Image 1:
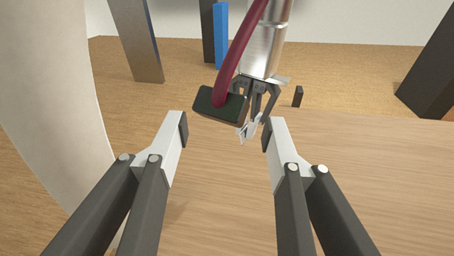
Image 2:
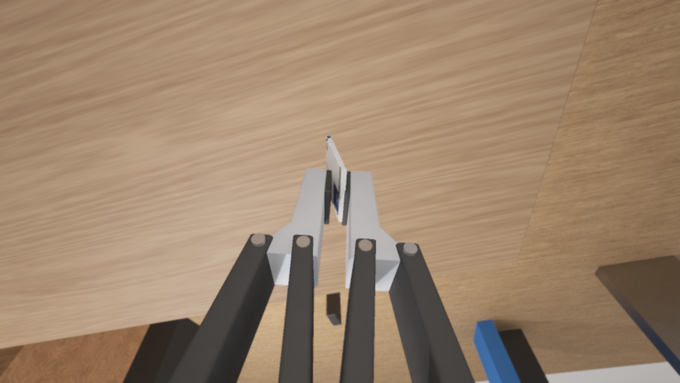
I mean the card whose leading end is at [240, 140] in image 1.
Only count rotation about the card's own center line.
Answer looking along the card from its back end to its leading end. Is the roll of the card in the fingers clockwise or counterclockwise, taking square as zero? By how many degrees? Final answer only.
19 degrees clockwise
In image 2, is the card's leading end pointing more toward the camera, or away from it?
toward
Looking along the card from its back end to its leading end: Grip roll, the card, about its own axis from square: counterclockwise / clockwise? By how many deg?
19 degrees clockwise
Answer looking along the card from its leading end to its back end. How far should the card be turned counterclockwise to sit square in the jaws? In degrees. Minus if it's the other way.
-19
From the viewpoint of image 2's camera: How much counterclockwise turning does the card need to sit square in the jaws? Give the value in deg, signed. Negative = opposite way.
-19
